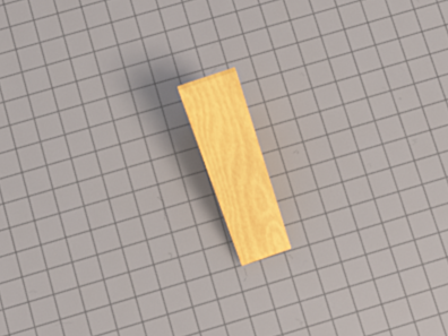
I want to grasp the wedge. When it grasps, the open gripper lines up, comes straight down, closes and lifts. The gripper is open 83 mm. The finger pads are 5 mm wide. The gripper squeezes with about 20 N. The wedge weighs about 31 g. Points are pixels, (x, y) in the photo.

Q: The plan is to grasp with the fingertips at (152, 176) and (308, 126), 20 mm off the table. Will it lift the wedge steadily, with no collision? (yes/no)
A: yes
